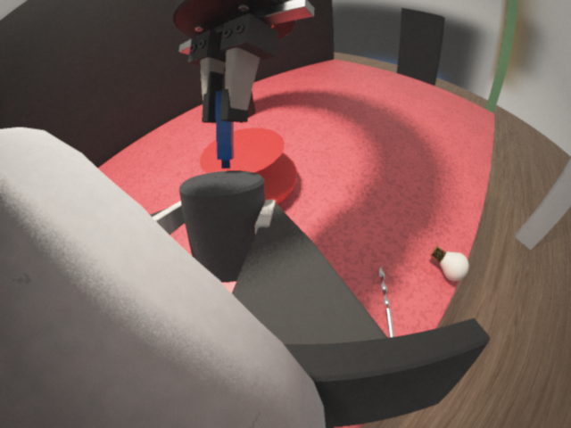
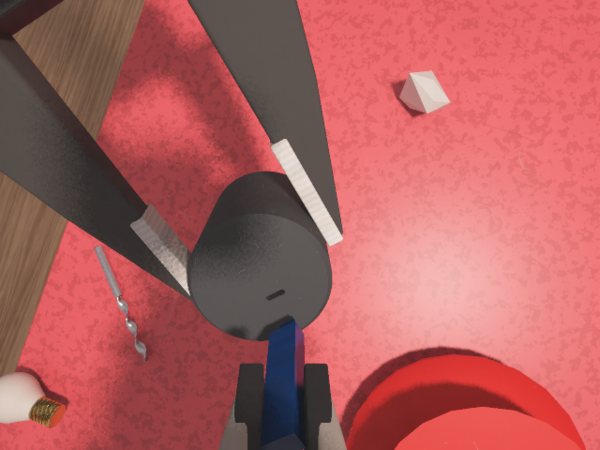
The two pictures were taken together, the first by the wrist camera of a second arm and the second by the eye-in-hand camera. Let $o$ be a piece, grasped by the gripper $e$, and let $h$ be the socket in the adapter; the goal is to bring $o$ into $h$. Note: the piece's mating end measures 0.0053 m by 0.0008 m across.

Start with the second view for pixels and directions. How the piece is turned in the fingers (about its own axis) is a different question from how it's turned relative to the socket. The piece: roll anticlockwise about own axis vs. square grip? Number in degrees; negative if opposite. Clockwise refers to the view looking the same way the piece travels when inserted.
+31.1
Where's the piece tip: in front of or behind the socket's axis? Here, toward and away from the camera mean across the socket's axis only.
behind
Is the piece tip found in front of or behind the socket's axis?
behind
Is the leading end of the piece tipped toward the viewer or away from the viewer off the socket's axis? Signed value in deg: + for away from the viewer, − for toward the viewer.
-0.9
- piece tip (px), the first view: (225, 168)
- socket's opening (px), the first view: (220, 176)
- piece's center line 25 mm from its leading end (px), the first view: (224, 123)
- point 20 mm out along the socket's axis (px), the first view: (217, 138)
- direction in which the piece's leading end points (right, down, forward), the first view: [-0.03, 0.92, 0.40]
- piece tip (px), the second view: (287, 322)
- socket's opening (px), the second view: (275, 295)
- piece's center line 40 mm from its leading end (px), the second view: (282, 435)
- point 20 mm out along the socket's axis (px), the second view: (273, 337)
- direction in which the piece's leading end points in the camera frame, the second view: [0.00, -0.39, 0.92]
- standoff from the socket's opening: 2 mm
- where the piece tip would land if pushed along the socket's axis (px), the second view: (287, 317)
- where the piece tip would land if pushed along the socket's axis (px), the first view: (226, 172)
